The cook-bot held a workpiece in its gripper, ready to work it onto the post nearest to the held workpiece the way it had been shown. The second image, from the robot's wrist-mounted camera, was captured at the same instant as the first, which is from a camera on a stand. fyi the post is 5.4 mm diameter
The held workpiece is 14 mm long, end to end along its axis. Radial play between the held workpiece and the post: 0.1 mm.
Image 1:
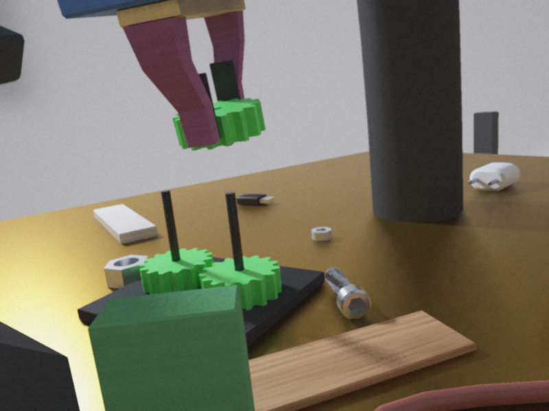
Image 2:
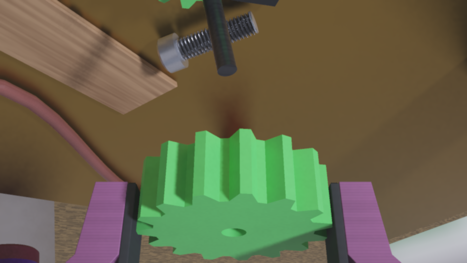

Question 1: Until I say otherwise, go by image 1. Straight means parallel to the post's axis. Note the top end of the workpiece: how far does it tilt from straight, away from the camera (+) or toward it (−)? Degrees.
-9°
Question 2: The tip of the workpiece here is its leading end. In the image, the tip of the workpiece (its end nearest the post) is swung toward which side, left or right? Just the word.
right
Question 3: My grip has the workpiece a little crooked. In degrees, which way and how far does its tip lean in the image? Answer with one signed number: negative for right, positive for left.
-5°
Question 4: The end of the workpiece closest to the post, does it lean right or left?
It leans right.
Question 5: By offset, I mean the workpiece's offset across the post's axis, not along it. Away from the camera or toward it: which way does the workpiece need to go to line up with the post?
away
